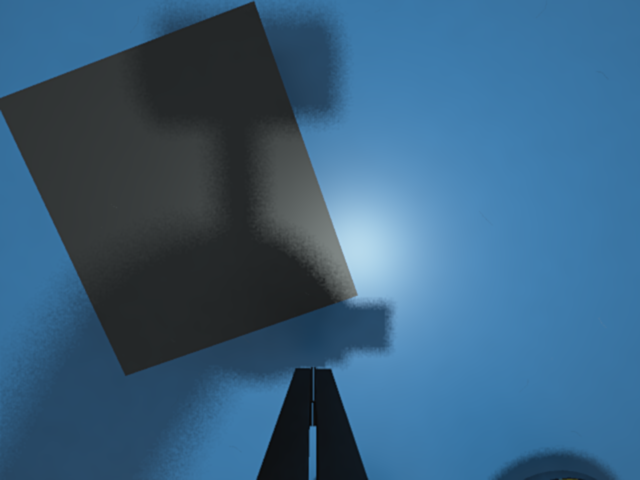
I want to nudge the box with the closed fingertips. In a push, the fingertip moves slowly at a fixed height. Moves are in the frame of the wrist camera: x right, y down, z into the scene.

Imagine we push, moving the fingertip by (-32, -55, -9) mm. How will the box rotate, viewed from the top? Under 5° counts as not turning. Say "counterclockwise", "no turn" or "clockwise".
no turn

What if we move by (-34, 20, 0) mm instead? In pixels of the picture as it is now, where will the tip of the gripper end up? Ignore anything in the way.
(235, 423)

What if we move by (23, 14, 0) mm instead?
(365, 410)

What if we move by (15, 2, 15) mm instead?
(344, 369)

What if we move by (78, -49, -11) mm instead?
(501, 268)

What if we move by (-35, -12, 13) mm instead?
(239, 343)
